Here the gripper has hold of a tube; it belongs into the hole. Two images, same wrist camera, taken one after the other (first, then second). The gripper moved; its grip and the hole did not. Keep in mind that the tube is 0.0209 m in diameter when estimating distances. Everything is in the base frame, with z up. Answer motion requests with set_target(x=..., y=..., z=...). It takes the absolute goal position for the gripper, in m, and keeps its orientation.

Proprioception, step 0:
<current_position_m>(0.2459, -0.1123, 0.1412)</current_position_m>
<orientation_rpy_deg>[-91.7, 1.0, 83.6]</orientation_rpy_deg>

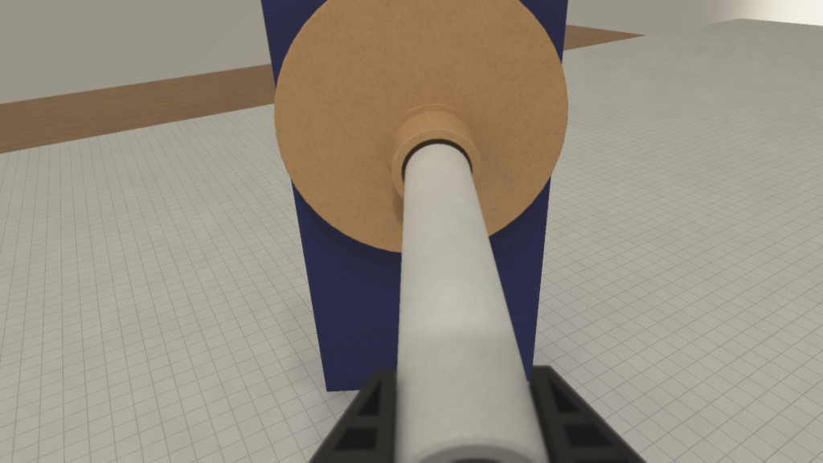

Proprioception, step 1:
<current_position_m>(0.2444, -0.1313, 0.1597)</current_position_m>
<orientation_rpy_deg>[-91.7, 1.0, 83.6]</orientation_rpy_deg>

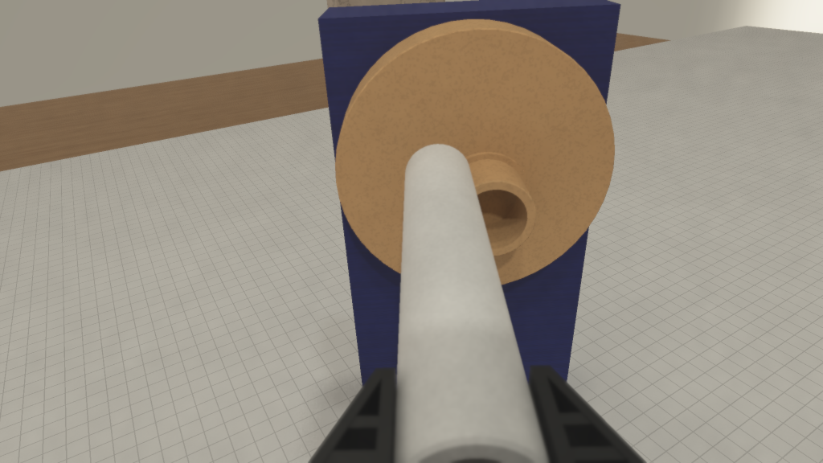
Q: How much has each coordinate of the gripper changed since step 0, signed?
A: (-0.0015, -0.0190, 0.0185)
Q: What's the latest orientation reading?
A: [-91.7, 1.0, 83.6]
